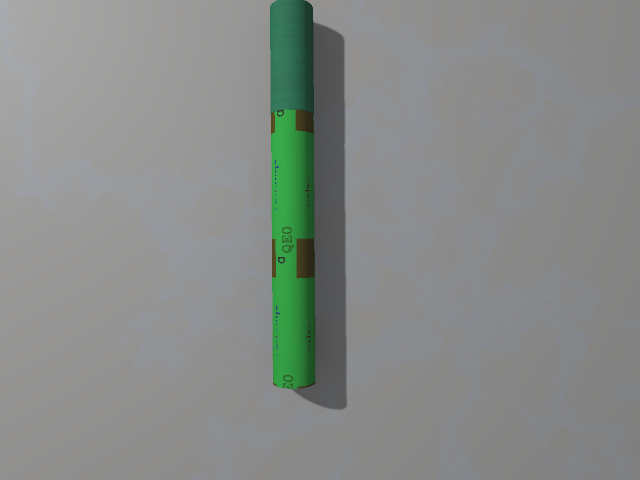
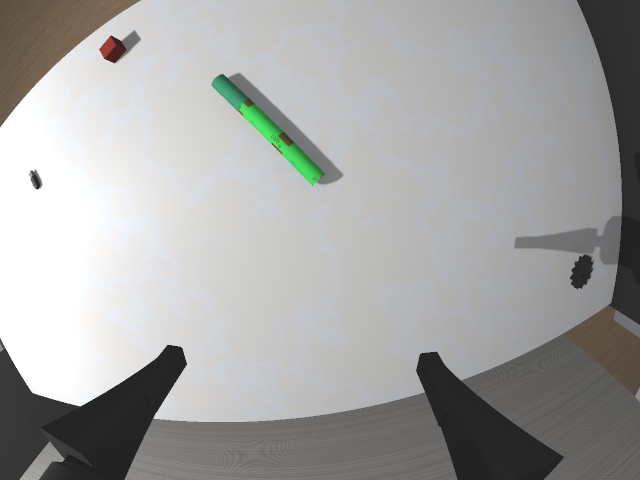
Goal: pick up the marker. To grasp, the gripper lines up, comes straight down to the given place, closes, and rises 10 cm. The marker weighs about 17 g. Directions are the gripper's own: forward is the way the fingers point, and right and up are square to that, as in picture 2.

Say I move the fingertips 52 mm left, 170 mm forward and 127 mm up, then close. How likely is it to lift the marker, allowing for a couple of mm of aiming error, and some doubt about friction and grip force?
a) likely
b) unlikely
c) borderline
a

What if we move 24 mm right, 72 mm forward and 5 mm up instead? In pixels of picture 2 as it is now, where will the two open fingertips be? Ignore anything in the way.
(268, 282) and (420, 281)

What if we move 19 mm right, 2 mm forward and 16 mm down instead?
(232, 385) and (447, 381)

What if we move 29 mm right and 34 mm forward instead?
(264, 320) and (448, 317)

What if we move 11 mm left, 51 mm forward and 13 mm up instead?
(201, 281) and (372, 285)

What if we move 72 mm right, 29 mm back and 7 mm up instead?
(372, 409) and (587, 359)

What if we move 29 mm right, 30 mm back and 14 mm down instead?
(237, 443) and (497, 425)

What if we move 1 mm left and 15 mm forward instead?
(197, 337) and (406, 341)
